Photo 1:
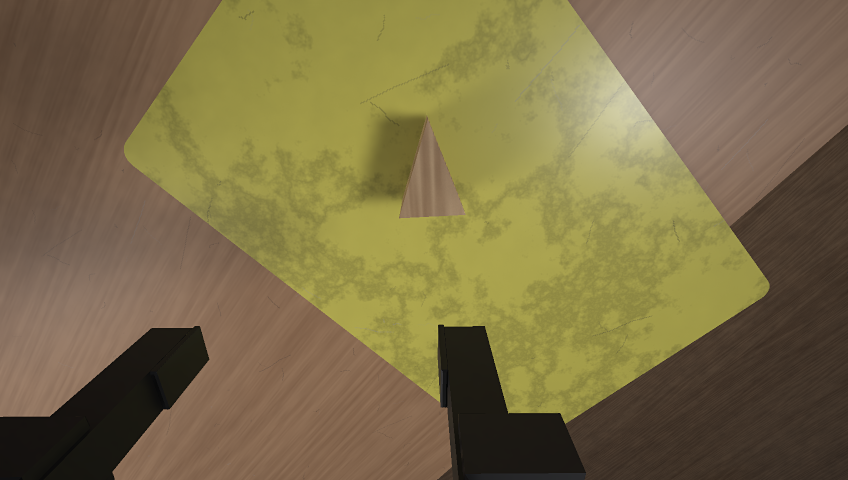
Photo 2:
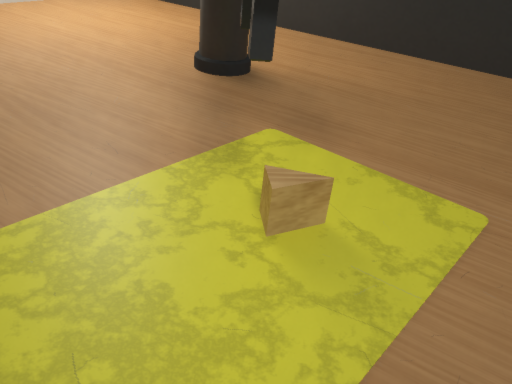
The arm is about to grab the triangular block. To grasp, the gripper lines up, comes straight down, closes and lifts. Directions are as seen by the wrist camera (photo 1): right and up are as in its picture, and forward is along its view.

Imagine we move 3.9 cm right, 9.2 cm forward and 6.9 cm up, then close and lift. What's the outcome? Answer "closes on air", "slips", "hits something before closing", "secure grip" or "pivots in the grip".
secure grip

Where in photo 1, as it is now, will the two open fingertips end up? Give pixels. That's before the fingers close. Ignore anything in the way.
(364, 183) and (497, 182)
